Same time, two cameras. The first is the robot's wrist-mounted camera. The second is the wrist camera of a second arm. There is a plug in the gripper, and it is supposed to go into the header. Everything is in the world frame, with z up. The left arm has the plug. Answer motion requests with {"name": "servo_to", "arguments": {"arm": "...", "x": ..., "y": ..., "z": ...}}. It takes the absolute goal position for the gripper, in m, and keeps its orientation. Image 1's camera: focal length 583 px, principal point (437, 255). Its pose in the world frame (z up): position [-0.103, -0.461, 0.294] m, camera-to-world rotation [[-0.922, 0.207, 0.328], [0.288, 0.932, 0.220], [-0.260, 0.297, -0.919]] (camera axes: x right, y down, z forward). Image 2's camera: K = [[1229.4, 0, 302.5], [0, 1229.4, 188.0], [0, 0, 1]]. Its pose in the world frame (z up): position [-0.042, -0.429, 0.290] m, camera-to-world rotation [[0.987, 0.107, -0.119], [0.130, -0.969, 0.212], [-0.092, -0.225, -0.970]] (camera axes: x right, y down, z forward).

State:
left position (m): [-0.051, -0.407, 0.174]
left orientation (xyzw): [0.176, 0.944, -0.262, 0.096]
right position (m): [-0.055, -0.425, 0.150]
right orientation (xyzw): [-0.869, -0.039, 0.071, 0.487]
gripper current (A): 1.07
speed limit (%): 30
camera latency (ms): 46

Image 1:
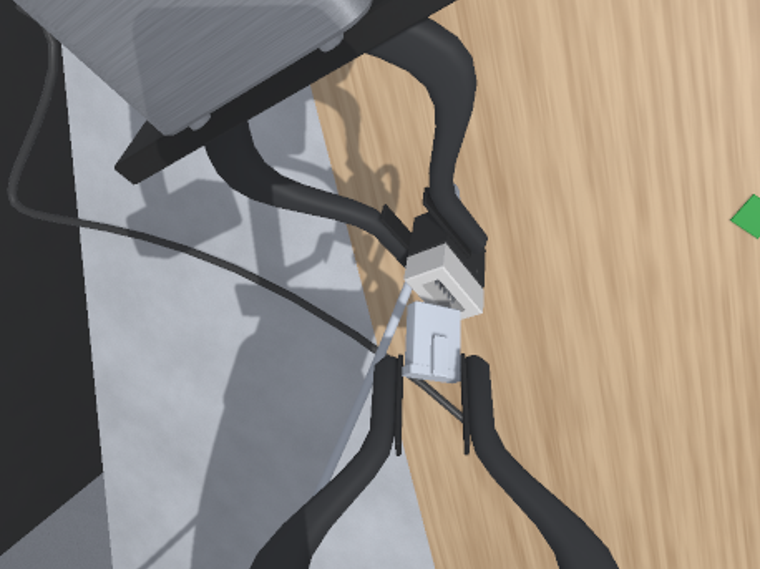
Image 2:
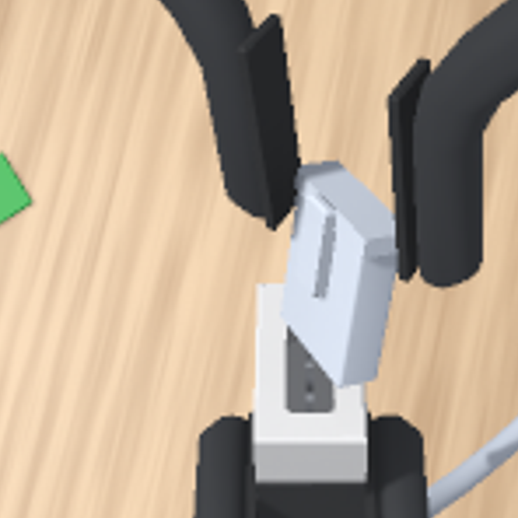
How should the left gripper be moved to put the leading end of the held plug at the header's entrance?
{"name": "servo_to", "arguments": {"arm": "left", "x": -0.053, "y": -0.408, "z": 0.171}}

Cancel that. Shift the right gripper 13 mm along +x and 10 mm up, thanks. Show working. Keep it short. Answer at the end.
Now at [-0.055, -0.425, 0.150]
Move by [0.013, 0.000, 0.010]
x: -0.055 + 0.013 = -0.042
y: -0.425 + 0.000 = -0.425
z: 0.150 + 0.010 = 0.160
=> {"name": "servo_to", "arguments": {"arm": "right", "x": -0.042, "y": -0.425, "z": 0.160}}
